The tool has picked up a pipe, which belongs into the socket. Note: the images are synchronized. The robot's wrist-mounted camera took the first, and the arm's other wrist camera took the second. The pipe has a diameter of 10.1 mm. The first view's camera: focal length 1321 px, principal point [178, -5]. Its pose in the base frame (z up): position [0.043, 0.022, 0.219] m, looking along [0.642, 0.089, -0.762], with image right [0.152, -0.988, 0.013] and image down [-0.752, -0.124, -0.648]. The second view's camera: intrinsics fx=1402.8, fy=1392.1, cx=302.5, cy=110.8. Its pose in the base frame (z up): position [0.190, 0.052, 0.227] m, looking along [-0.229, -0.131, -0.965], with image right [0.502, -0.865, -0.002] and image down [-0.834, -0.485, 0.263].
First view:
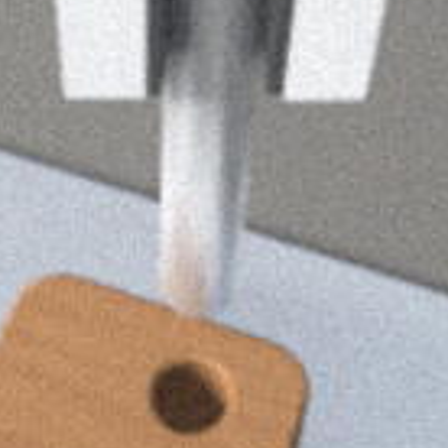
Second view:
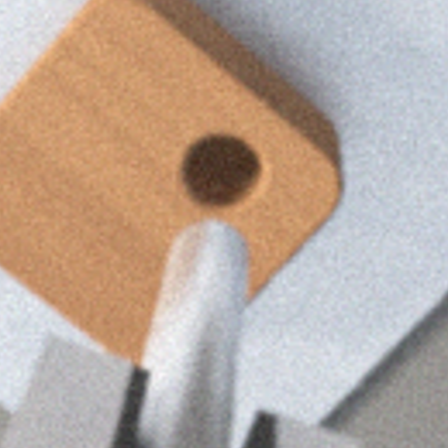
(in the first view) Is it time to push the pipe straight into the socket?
Yes. It's lined up and straight, so guide it straight in.
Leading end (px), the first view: [198, 283]
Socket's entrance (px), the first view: [191, 394]
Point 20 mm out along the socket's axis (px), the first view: [194, 335]
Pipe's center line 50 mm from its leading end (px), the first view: [212, 56]
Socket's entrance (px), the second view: [224, 172]
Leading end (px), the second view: [210, 257]
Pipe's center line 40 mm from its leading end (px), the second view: [185, 404]
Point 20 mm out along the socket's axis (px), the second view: [216, 216]
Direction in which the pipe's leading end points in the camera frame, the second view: [0.00, -0.27, 0.96]
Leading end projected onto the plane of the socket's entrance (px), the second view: [225, 173]
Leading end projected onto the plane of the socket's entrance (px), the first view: [193, 394]
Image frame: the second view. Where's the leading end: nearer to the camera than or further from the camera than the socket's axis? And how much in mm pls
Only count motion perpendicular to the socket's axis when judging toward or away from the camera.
Further, 0.1 mm
